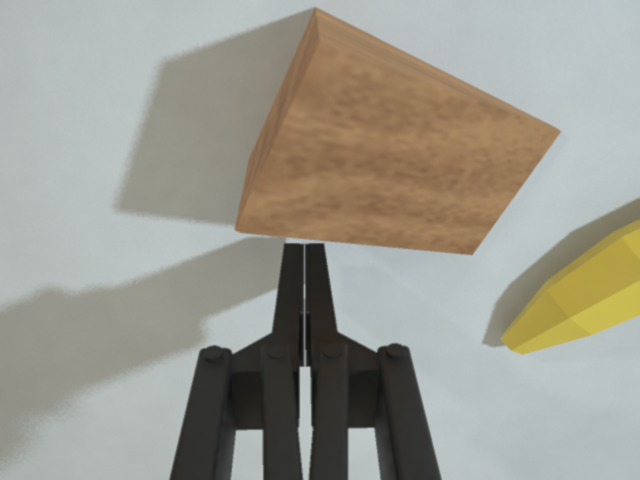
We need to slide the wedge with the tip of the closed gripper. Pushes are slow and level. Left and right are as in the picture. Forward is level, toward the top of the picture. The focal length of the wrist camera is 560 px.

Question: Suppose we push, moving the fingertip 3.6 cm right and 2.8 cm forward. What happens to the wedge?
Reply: It slides, and turns counterclockwise by about 35° (seen from above).

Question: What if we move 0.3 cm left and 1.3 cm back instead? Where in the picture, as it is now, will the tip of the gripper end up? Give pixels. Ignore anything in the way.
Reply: [296, 299]
